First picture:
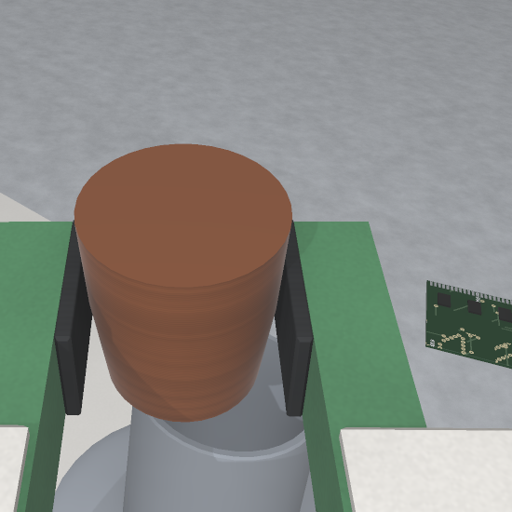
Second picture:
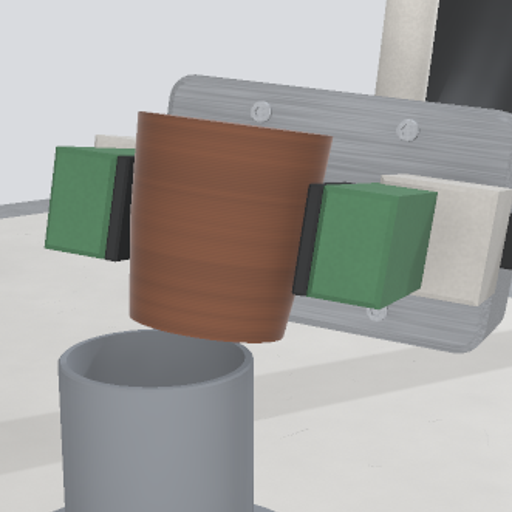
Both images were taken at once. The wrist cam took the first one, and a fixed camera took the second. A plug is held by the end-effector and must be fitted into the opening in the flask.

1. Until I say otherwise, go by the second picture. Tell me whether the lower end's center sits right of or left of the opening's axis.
right
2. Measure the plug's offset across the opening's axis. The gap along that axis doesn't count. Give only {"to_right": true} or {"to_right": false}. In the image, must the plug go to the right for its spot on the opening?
{"to_right": false}
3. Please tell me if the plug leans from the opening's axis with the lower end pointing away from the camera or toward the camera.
toward
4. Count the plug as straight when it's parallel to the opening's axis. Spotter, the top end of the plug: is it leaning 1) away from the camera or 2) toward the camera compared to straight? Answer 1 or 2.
1
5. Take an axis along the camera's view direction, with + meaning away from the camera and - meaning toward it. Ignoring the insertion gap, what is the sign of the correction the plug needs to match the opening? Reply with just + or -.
+
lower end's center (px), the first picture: (183, 356)
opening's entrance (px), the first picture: (229, 382)
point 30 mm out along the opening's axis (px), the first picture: (251, 251)
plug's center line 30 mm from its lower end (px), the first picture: (182, 236)
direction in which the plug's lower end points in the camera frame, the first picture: [0.02, 0.80, 0.60]
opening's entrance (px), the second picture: (155, 356)
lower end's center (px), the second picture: (205, 325)
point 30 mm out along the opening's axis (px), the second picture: (151, 195)
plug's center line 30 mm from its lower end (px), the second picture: (230, 158)
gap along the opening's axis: 7 mm
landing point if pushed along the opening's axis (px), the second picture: (206, 360)
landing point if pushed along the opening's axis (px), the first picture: (179, 383)
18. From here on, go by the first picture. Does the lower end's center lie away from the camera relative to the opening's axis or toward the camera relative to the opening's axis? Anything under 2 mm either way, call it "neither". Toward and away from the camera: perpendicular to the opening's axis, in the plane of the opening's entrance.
toward
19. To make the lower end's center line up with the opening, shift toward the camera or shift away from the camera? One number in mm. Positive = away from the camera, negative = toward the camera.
2
